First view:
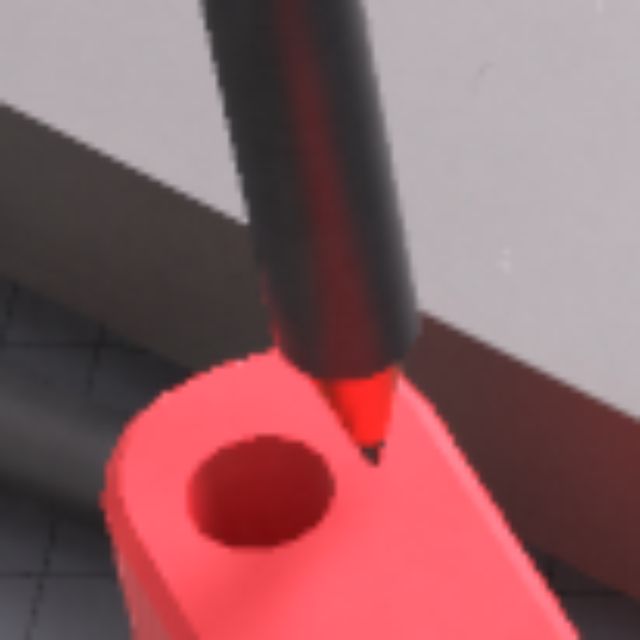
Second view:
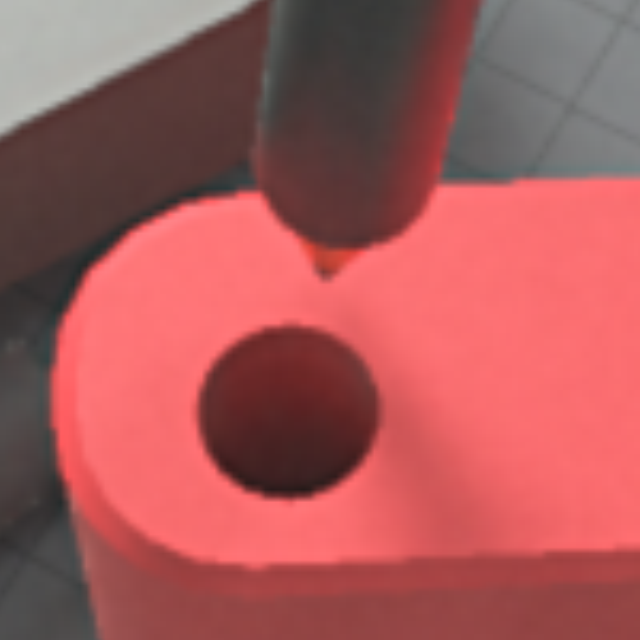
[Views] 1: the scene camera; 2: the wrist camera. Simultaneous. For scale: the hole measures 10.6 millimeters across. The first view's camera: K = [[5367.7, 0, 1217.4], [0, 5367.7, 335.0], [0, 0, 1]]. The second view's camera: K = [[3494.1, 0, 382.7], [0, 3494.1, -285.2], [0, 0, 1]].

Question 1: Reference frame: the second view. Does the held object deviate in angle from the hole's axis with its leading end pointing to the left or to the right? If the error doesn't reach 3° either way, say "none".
Left
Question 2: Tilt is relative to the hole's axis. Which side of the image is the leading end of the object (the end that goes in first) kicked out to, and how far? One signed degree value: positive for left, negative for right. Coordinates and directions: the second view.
5°
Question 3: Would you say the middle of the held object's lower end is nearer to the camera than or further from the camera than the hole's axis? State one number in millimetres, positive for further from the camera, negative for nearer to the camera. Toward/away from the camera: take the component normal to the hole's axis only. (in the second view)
+8
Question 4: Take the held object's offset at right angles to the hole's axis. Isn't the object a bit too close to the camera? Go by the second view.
No
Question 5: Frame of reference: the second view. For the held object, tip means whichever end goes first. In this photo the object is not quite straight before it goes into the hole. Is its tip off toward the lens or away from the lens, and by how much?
Away from the lens, 2°
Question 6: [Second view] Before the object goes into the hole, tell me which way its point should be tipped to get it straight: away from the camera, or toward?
Toward
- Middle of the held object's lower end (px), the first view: (373, 460)
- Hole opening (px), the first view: (260, 492)
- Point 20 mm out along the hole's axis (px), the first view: (221, 305)
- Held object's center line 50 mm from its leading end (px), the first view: (284, 9)
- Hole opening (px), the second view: (288, 411)
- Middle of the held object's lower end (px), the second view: (325, 272)
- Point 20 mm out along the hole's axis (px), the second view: (279, 274)
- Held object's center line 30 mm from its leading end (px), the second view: (366, 59)
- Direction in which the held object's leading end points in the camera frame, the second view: [-0.08, 0.50, 0.86]
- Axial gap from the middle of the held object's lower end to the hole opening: 1 mm
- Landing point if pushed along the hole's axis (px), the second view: (325, 281)
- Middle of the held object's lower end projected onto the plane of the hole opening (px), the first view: (376, 472)
